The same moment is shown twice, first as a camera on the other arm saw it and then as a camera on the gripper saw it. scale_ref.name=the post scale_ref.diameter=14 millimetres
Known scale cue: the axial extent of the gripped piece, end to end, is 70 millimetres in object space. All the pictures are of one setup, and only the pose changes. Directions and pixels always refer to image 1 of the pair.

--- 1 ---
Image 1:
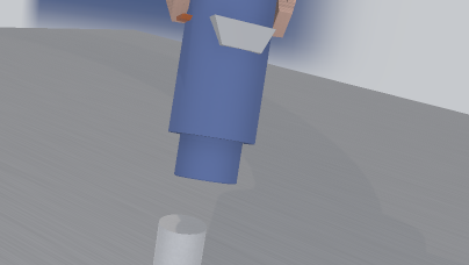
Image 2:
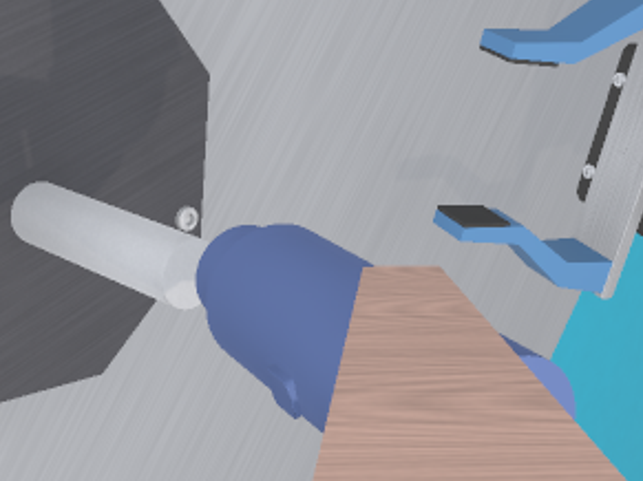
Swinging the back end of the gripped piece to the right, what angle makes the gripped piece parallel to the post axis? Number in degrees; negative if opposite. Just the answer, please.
0
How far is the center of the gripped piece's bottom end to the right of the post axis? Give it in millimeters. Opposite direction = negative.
4
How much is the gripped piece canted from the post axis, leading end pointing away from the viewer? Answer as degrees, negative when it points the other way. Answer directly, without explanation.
-17
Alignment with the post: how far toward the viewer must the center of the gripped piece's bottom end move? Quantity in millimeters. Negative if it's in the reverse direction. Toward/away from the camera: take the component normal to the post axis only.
1
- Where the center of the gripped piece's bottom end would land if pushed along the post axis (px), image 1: (198, 225)
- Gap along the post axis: 14 mm

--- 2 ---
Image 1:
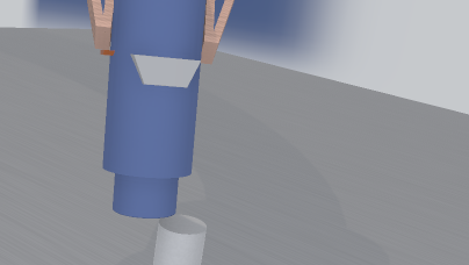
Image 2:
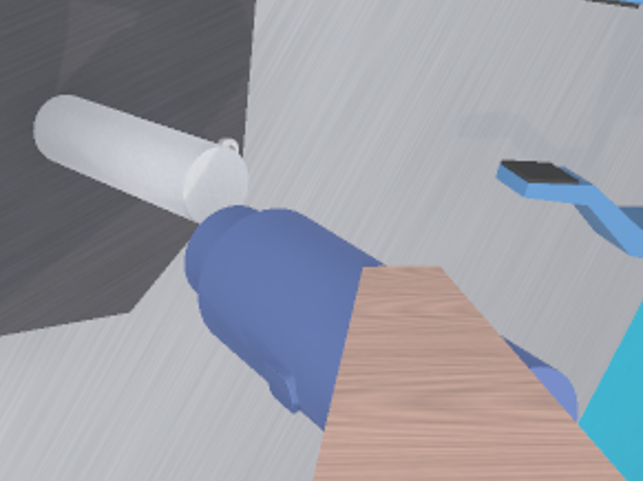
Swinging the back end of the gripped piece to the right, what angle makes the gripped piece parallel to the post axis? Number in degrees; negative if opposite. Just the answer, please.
3
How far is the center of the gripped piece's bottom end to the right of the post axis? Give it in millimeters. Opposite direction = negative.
-12
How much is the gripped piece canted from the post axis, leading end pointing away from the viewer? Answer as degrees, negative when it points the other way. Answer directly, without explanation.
-9
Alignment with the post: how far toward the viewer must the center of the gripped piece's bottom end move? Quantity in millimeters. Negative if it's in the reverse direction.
-1
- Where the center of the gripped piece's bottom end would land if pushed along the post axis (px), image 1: (143, 219)
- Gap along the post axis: 3 mm

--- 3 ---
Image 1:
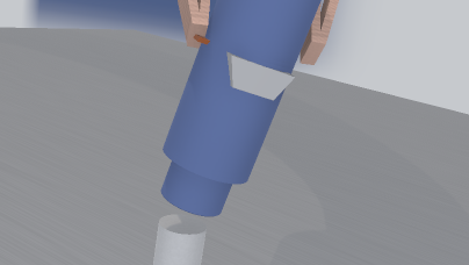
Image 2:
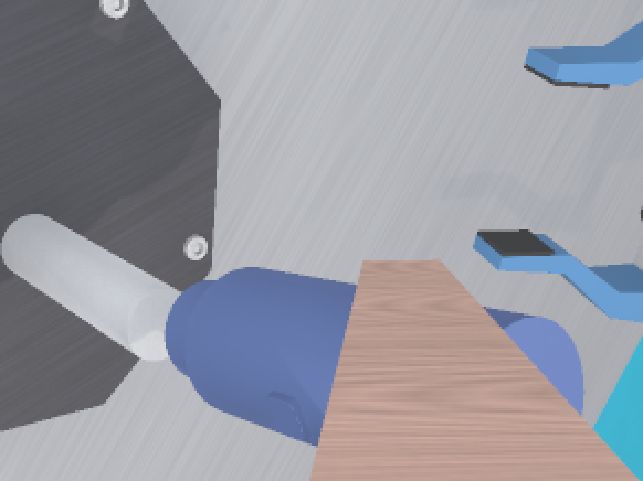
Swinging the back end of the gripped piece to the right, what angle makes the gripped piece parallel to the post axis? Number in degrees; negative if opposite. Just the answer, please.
-12
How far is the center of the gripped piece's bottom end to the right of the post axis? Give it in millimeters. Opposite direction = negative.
1
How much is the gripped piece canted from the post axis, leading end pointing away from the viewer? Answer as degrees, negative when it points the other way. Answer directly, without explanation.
-1
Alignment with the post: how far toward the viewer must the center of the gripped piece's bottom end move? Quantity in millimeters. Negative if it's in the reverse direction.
-4
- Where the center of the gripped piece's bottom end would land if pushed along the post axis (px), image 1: (186, 230)
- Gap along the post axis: 9 mm

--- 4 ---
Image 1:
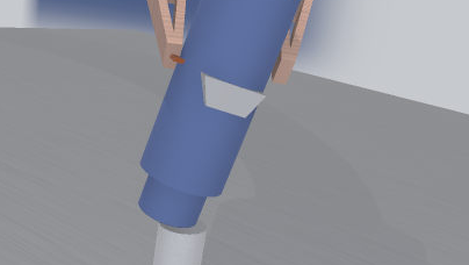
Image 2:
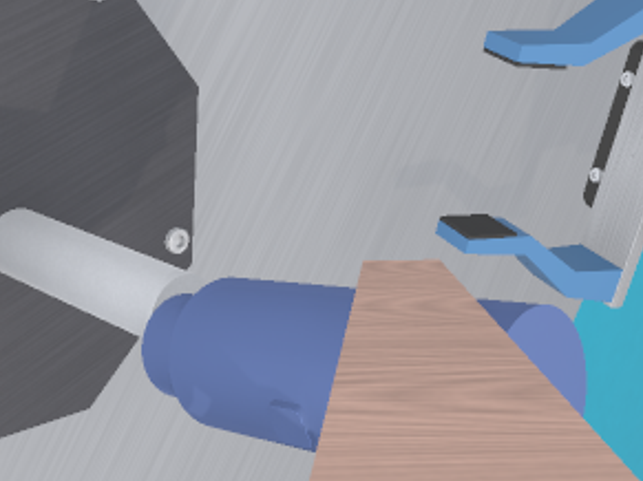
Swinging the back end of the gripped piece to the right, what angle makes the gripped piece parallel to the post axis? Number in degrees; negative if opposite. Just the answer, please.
-13
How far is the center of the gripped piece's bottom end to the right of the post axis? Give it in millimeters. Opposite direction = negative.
-5
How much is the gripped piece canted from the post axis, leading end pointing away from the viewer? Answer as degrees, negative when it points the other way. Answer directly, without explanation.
-1
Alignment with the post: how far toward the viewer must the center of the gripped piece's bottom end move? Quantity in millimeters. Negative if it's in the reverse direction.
2
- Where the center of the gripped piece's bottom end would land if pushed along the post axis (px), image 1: (166, 219)
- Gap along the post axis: 2 mm

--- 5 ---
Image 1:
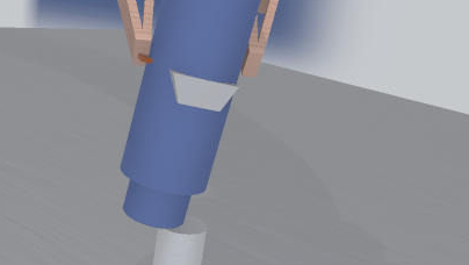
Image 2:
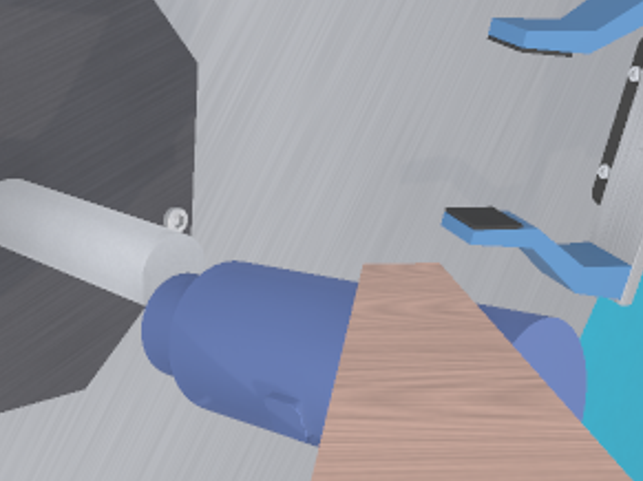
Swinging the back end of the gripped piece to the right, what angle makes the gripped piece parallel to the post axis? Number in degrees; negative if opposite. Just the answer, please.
-7
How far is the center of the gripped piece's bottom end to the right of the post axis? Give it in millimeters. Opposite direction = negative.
-9
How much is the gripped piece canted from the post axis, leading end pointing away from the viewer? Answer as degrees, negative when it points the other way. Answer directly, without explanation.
-1
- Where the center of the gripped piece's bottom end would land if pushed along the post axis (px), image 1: (152, 220)
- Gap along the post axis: 2 mm

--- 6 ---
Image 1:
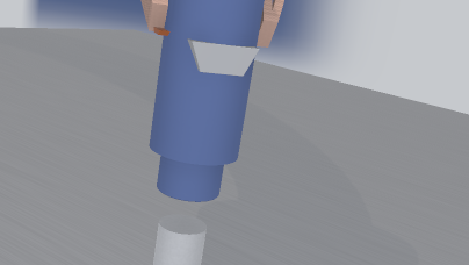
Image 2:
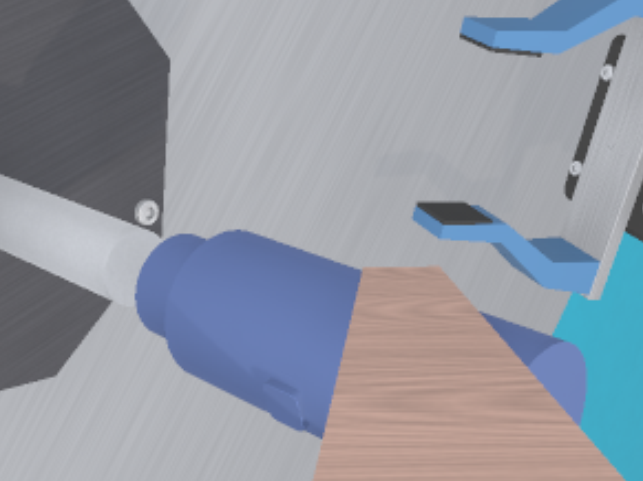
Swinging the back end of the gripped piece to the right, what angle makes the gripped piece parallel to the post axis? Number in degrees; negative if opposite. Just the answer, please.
0
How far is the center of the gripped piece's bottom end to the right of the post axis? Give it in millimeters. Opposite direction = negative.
0
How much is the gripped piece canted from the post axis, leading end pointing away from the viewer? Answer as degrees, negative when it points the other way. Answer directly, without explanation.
0
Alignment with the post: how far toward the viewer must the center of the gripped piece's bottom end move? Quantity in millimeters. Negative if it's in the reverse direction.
0
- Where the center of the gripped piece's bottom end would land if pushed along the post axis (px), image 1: (182, 224)
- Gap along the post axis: 11 mm
